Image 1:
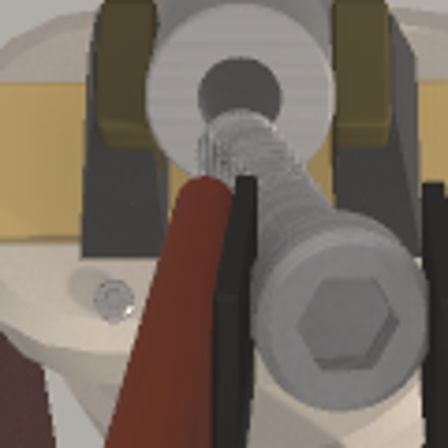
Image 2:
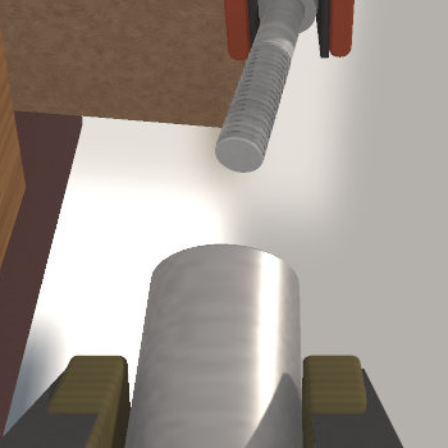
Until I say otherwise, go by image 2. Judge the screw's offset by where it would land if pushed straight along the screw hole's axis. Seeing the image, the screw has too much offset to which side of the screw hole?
The right
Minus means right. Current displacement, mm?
-1 mm
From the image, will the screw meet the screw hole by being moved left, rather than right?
Yes
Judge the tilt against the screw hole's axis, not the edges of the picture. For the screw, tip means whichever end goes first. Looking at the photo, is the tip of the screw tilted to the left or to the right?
To the left.
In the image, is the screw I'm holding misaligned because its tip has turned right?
No
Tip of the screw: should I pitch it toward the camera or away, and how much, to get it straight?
Away, 3°
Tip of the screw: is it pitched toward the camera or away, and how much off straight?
Toward, 3°
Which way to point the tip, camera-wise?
Away from the camera.
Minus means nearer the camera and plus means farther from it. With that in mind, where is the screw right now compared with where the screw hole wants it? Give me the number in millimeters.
+2 mm
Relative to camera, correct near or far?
Near
